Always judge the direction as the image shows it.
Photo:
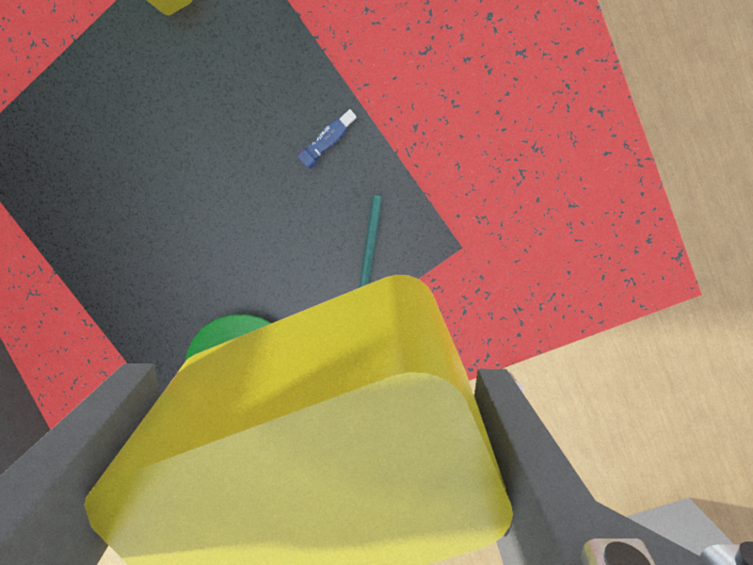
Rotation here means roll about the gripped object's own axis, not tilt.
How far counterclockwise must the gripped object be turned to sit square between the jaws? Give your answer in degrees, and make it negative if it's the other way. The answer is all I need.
-26

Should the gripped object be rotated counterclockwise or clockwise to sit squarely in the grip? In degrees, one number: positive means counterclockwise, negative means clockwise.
-26
